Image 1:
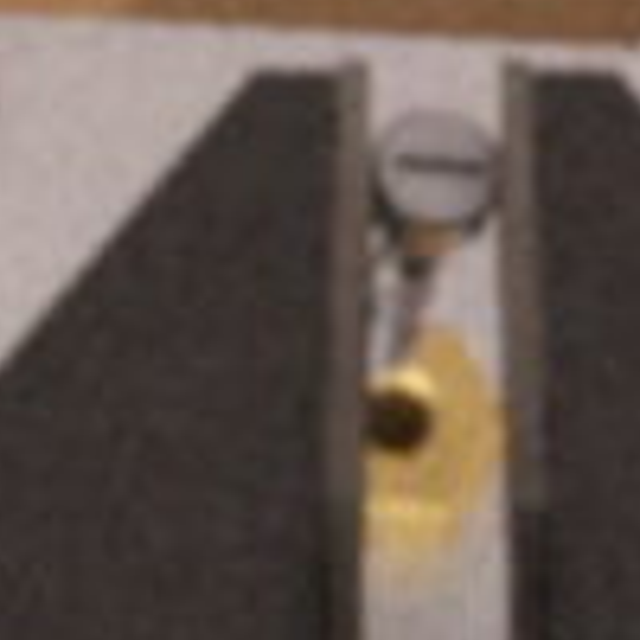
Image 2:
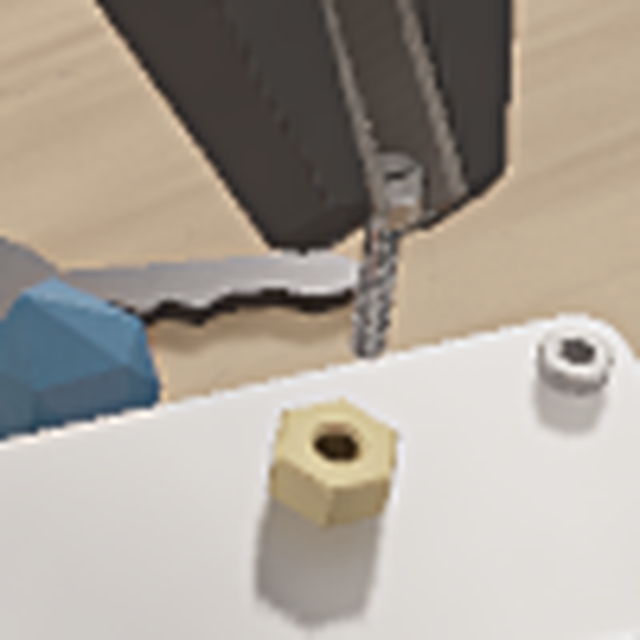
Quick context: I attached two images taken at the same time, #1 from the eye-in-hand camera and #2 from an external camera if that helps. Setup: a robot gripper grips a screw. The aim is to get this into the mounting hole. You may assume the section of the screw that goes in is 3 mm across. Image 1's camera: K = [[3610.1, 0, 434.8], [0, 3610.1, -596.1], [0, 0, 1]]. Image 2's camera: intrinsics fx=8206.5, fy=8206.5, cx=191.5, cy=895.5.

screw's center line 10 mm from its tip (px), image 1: x=410, y=256
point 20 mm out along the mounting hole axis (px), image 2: x=381, y=264
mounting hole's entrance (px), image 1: x=397, y=414
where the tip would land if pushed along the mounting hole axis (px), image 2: x=346, y=433
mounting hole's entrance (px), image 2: x=338, y=442
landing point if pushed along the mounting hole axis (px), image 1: x=374, y=428
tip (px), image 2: x=367, y=348
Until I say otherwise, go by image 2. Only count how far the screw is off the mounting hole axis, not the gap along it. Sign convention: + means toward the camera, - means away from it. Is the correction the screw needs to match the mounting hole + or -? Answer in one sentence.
The correction is +.
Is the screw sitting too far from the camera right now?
Yes
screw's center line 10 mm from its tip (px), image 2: x=379, y=260
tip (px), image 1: x=382, y=347
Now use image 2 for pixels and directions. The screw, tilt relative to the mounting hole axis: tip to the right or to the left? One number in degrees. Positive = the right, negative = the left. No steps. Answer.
4
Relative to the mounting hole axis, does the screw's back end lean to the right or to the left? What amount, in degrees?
left, 4°
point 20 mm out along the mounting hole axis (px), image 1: x=418, y=236
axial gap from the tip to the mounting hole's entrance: 9.6 mm
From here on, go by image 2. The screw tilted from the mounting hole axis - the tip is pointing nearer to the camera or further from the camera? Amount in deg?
further, 2°
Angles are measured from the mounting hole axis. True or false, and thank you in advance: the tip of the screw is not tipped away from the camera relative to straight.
False
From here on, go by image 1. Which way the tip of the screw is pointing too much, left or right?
It points too much to the left.
